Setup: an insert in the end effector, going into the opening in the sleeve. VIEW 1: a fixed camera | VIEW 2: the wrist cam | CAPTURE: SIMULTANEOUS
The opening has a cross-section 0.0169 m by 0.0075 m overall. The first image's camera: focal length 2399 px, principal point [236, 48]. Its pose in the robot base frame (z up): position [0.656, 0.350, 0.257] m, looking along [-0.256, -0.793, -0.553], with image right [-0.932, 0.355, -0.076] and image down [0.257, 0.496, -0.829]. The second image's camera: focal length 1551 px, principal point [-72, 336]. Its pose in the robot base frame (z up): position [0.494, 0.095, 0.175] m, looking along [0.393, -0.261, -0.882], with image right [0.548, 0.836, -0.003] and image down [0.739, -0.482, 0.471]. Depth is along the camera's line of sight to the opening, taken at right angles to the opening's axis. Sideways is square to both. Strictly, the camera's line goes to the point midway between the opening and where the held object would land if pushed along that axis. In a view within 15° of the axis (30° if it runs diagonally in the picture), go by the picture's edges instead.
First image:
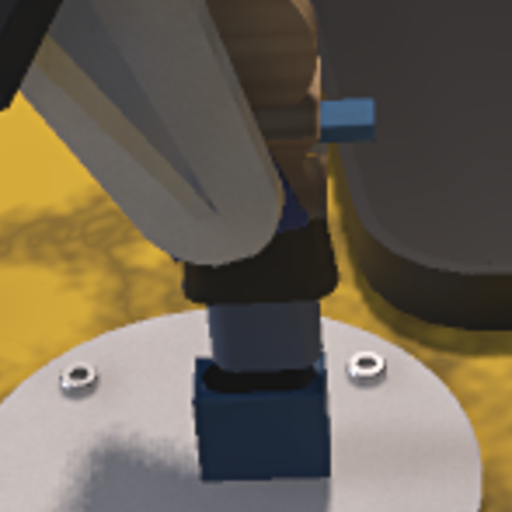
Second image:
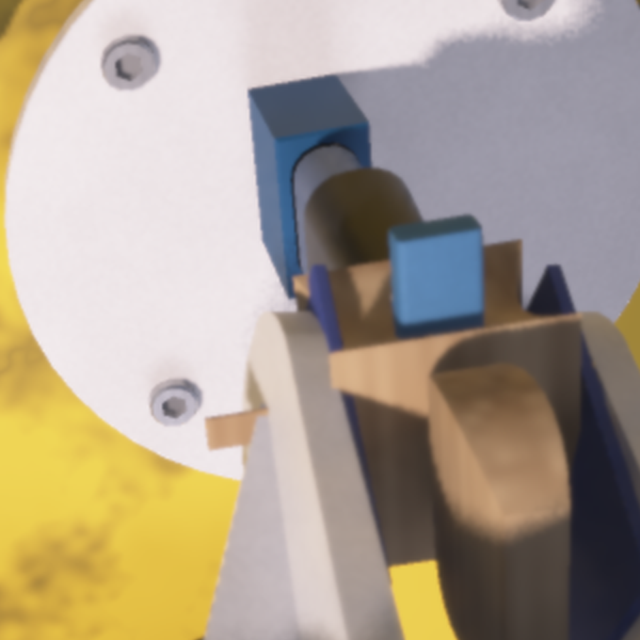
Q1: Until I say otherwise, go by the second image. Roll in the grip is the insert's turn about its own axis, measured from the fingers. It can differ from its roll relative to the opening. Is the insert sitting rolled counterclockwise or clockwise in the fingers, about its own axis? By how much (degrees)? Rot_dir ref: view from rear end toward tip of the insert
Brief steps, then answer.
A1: Across its tip, its midline runs from [297, 220] to [360, 210]
Square in the fingers, that would run from [297, 215] to [360, 215]
So it's rolled about 11° counterclockwise
Final answer: counterclockwise, 11 degrees
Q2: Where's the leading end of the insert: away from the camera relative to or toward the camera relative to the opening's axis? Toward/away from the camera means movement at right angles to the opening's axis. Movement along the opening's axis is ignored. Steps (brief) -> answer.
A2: The second image: tip at [328, 215], opening at [328, 214]
The first image: tip at [267, 355], opening at [259, 375]
Let g be the gap along the axis, d the offset away from the second image's camera, and s the offset to the right in the second image
s ≈ 0.0 mm
In the second image it looks 0.1 mm out along the axis: 0.46 g + 0.89 d = 0.1
In the first image it looks 2.8 mm out along the axis: 0.75 g - 0.19 d - 0.63 s = 2.8
Solving: g = 3.3 mm, d = -1.6 mm
Final answer: toward
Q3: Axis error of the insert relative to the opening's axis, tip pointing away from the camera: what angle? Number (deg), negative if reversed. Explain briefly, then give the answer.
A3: If it were straight, the insert would be seen about 27° from end-on
It's seen about 28° from end-on
Its rear end leans 28 - 27 = 1° away from the camera, so its tip points toward the camera
Final answer: -1
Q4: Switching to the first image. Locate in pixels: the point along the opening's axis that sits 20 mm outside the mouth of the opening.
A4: [249, 270]
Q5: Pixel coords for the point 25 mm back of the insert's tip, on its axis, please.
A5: [254, 221]
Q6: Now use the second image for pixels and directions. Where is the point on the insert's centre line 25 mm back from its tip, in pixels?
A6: [390, 326]
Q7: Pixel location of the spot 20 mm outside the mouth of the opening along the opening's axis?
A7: [374, 297]
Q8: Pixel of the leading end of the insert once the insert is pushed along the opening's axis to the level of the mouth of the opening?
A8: [322, 203]
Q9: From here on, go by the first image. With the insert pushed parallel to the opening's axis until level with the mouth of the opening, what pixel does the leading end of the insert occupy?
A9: [269, 372]
